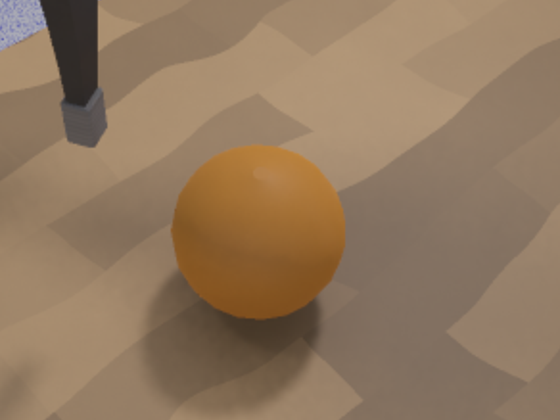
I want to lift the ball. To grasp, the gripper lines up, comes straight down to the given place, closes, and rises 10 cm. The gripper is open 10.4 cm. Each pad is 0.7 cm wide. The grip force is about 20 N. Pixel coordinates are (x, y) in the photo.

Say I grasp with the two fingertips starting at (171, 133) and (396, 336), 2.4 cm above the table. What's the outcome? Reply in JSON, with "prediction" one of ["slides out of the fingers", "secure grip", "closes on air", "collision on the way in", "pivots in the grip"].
{"prediction": "secure grip"}
